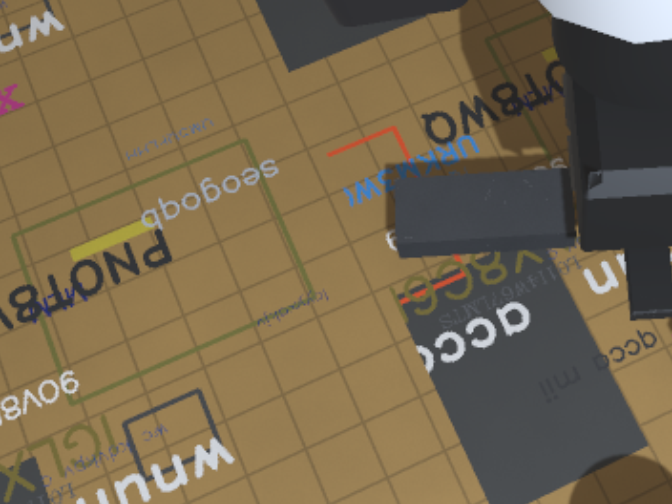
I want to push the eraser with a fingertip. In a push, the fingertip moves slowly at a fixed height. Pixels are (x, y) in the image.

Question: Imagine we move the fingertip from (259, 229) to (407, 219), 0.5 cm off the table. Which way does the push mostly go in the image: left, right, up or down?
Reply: right

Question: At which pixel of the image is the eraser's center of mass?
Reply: (485, 213)

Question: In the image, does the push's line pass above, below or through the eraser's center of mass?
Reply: Through it

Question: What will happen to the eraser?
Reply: It slides along with almost no turn.
